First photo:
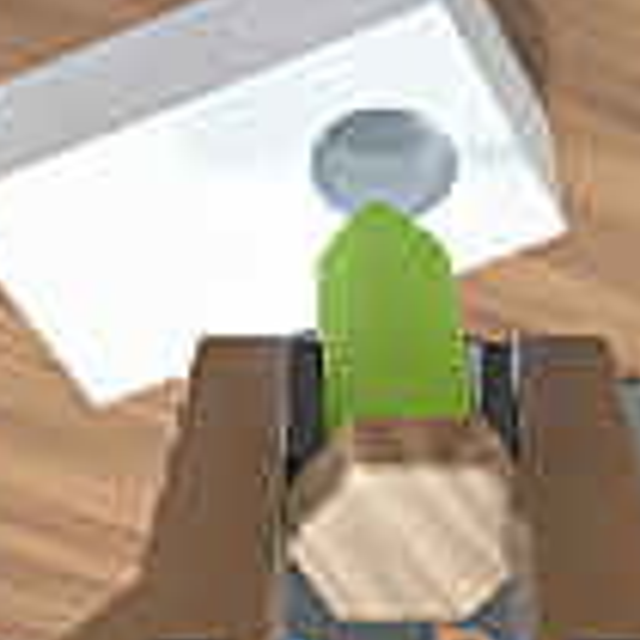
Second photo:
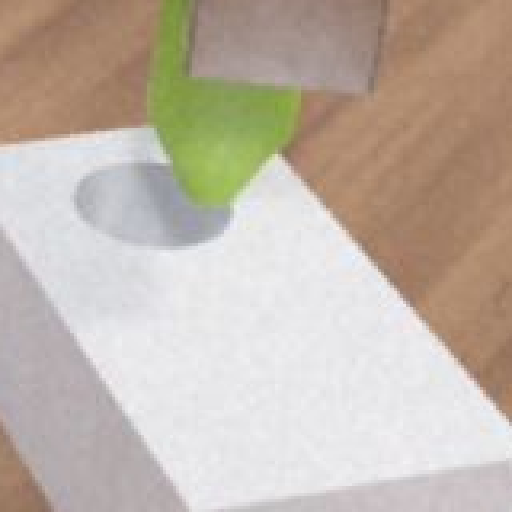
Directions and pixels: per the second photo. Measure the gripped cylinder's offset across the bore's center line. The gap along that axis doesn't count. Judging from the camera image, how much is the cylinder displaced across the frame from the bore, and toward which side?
5.2 mm toward the right
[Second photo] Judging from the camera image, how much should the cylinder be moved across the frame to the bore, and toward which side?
5.2 mm toward the left
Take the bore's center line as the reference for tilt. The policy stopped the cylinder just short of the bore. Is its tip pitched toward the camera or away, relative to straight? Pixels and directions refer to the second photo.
Its tip is pitched toward the camera.
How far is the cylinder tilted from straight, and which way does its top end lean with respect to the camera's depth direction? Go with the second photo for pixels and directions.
3.9 degrees, top end away from the camera
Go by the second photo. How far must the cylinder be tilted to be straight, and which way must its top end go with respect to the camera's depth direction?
3.9 degrees, top end toward the camera
